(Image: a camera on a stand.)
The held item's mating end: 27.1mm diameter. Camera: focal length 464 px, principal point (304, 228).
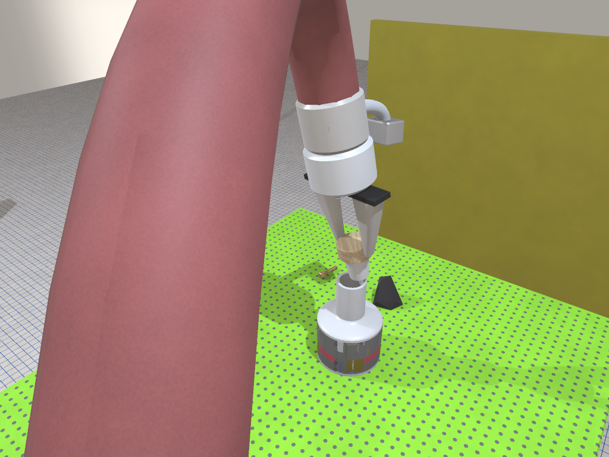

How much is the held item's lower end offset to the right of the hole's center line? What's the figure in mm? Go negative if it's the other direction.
8.2

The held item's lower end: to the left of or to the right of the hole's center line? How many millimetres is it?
Right, 8.2 mm

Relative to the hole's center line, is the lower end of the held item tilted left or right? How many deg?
Right, 10.1 degrees

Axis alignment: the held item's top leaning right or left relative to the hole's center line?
Left
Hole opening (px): (351, 280)
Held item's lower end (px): (359, 274)
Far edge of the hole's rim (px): (352, 272)
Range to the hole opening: 52.5 cm
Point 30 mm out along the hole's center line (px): (352, 258)
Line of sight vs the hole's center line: 52.9 degrees
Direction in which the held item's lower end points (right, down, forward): [0.19, 0.83, 0.52]
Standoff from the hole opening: 7.8 mm
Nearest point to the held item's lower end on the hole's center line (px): (351, 274)
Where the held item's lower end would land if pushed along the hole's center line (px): (358, 280)
